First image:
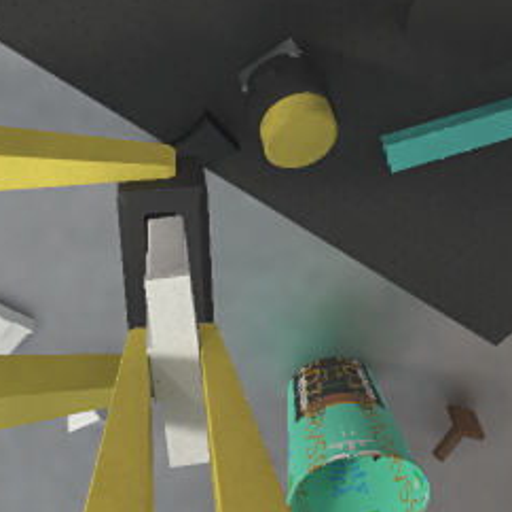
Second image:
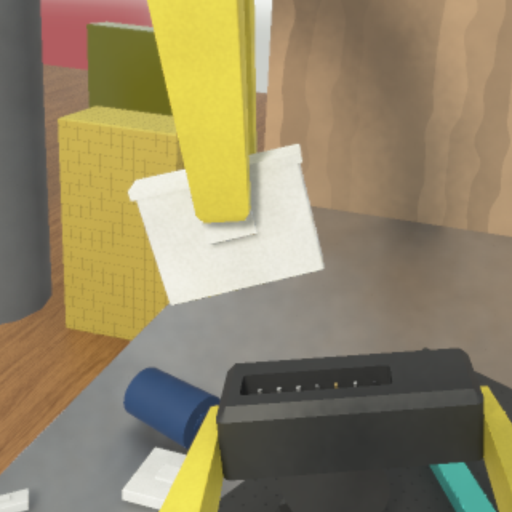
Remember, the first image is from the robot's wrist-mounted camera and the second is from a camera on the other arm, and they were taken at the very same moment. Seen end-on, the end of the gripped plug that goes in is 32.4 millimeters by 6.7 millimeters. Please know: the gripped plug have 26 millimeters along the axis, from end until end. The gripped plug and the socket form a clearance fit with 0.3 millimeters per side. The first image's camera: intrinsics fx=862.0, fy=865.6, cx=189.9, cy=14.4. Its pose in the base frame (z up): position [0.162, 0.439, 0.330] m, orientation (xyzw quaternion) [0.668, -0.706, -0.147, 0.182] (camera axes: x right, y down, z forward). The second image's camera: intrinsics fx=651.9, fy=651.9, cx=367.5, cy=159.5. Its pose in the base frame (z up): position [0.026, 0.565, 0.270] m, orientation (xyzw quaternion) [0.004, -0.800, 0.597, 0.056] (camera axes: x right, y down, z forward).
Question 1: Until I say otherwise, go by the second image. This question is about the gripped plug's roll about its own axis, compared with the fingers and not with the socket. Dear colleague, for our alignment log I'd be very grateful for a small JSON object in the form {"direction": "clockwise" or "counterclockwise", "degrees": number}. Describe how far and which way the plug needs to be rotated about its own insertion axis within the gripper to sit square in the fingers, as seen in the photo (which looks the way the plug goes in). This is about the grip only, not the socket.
{"direction": "clockwise", "degrees": 4}
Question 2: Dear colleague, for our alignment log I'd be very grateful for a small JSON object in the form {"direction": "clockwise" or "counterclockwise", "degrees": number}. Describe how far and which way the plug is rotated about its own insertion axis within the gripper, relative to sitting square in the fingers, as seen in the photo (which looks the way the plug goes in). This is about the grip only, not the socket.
{"direction": "counterclockwise", "degrees": 4}
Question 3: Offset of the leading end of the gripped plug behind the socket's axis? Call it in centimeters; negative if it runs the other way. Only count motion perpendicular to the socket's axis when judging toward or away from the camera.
+0.3
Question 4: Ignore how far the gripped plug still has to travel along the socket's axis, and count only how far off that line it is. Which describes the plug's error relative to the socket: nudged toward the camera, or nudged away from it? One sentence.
It's nudged away from the camera.
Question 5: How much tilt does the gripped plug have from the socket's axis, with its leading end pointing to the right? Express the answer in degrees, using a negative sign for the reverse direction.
+9
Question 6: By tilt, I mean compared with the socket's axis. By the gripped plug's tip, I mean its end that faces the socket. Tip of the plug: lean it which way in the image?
Left
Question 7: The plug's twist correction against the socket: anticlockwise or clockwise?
The twist correction is clockwise.
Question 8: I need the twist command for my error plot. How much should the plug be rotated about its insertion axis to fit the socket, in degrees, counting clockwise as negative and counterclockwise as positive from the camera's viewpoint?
-4°
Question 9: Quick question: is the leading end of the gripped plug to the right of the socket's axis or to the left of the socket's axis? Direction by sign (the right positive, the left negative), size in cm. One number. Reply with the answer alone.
-1.3
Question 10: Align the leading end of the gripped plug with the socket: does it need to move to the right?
Yes
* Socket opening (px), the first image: [164, 276]
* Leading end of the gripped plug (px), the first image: [175, 295]
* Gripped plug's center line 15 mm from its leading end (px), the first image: [177, 337]
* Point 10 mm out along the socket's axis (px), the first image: [166, 305]
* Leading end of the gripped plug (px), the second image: [248, 280]
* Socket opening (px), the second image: [316, 379]
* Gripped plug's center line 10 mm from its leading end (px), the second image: [236, 238]
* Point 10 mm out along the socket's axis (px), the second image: [313, 339]
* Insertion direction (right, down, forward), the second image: [0.04, 0.96, 0.28]
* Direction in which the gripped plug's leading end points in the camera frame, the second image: [0.19, 0.93, 0.30]
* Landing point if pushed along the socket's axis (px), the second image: [258, 378]
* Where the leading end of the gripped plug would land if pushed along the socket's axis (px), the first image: [170, 226]
